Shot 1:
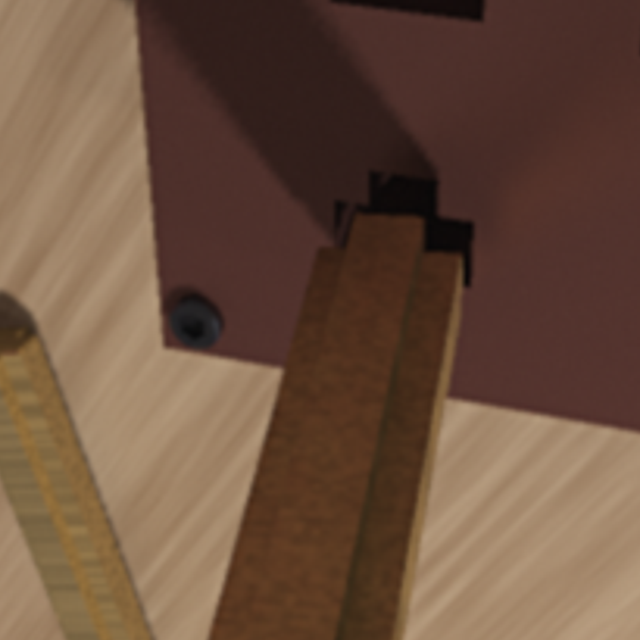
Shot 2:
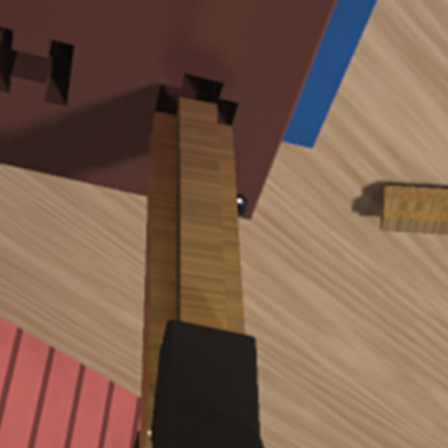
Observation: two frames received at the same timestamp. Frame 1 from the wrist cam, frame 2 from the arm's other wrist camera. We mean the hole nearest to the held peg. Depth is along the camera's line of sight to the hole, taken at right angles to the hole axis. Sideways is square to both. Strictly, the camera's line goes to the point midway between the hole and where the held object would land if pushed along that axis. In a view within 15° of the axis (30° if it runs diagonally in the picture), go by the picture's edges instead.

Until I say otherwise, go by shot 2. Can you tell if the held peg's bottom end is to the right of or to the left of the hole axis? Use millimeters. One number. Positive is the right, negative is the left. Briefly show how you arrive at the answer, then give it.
Tip at (190, 132), hole at (196, 107)
Gap along the axis ≈ 8.8 mm
Pushed straight in, it lands at (194, 102)
Its miss has a component of 2.1 px to the left
Scale that way ≈ 4.84 px/mm
Offset = 2.1 / 4.84 = 0.4 mm
=> -0.4
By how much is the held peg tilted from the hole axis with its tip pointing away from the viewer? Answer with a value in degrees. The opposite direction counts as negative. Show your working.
If it were straight, the held peg would be seen about 45° from end-on
It's seen about 35° from end-on
Its tail end leans 45 - 35 = 10° toward the viewer, so its tip points away from the viewer
=> 10
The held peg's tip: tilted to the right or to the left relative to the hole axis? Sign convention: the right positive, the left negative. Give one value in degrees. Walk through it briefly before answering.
Tip at (190, 132)
50 mm back along its center line: (192, 307)
If it were straight, that would be at (160, 337)
The difference has a component of 27.5 px to the right
At about 5.82 px/mm, that's 27.5 / 5.82 = 4.7 mm
Its tail end leans asin(4.7 / 50) = 5° that way, so its tip points to the left
=> -5
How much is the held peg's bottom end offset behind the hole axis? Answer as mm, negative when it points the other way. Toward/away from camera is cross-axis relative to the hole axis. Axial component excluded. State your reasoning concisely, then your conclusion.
Shot 2: tip at (190, 132), hole at (196, 107)
Shot 1: tip at (390, 277), hole at (402, 244)
Let g be the gap along the axis, d the offset away from shot 2's camera, and s the offset to the right in shot 2
s ≈ -0.4 mm
In shot 2 it looks 5.0 mm out along the axis: 0.69 g + 0.72 d = 5.0
In shot 1 it looks 0.9 mm across the axis (right is positive): -0.82 d + 0.58 s = 0.9
Solving: g = 8.7 mm, d = -1.4 mm
=> -1.4
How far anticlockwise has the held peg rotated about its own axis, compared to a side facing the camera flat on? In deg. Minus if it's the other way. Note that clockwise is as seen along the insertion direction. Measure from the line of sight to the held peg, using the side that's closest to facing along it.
-12
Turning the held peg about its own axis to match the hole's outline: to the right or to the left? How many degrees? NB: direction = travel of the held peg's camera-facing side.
0 degrees
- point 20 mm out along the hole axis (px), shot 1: (345, 328)
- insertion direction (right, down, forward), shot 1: [0.31, -0.63, 0.72]
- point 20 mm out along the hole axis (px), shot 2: (185, 179)
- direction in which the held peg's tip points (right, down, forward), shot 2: [-0.05, -0.76, 0.65]
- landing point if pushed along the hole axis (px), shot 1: (414, 241)
